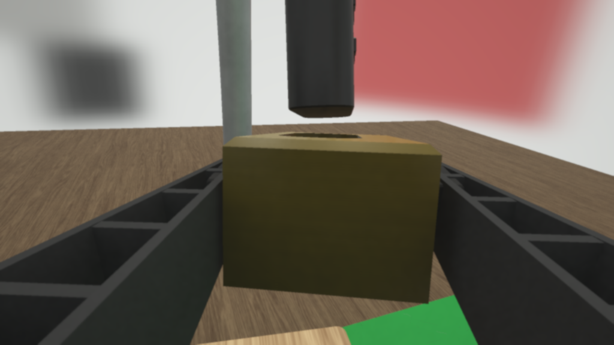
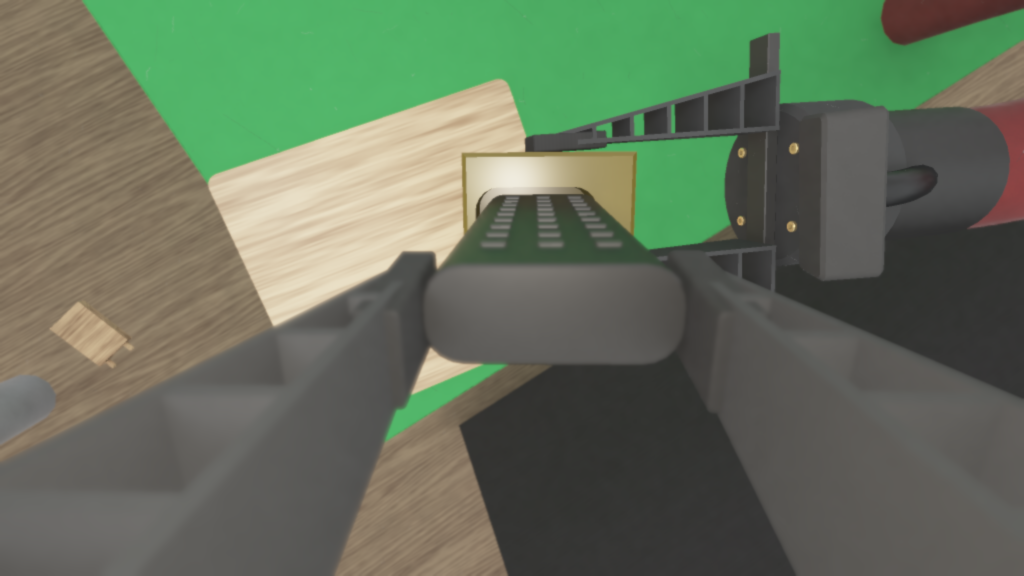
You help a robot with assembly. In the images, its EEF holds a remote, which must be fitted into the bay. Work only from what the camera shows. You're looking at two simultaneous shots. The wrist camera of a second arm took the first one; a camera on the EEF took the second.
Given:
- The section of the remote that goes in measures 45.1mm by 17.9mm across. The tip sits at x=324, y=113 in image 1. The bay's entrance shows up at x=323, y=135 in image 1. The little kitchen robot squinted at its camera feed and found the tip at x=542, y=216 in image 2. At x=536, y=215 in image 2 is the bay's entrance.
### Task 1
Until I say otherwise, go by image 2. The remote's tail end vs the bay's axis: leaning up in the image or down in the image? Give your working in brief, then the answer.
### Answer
Tip at x=542, y=216
50 mm back along its center line: x=544, y=237
If it were straight, that would be at x=550, y=227
The difference has a component of 10.1 px down in the image
At about 3.19 px/mm, that's 10.1 / 3.19 = 3.2 mm
Its tail end leans asin(3.2 / 50) = 4° that way, so its tip points up in the image
=> Down
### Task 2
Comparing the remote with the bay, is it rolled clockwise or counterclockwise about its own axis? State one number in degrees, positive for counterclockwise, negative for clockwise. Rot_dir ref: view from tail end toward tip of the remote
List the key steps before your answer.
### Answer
Across its tip, its midline runs from x=487, y=216 to x=597, y=216
Matched to the bay, that would run from x=487, y=216 to x=597, y=216
So it's rolled about 0°
=> 0
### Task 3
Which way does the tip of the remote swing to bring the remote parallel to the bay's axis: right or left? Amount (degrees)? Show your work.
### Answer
Tip at x=542, y=216
50 mm back along its center line: x=544, y=237
If it were straight, that would be at x=550, y=227
The difference has a component of 5.2 px left
At about 3.19 px/mm, that's 5.2 / 3.19 = 1.6 mm
Its tail end leans asin(1.6 / 50) = 2° that way, so its tip points right
=> Left, 2°
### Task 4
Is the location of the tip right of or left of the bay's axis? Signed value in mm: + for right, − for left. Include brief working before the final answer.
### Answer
Tip at x=542, y=216, bay at x=536, y=215
Gap along the axis ≈ 6.8 mm
Pushed straight in, it lands at x=541, y=215
Its miss has a component of 5.3 px right
Scale that way ≈ 2.41 px/mm
Offset = 5.3 / 2.41 = 2.2 mm
=> +2.2
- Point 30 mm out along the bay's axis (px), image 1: x=327, y=39
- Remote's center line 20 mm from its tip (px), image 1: x=322, y=48
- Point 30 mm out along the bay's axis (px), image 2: x=539, y=221
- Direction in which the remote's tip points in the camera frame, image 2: [0.04, -0.26, 0.97]
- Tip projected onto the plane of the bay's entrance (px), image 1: x=323, y=135
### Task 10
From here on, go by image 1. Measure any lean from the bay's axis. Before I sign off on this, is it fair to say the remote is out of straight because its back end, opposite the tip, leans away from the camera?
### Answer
Yes
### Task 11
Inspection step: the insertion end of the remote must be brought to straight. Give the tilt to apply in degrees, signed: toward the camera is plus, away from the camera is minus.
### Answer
-2°
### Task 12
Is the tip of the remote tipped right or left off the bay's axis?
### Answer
Right
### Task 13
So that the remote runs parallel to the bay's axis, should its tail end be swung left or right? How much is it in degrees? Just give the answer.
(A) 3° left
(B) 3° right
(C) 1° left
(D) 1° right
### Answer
B
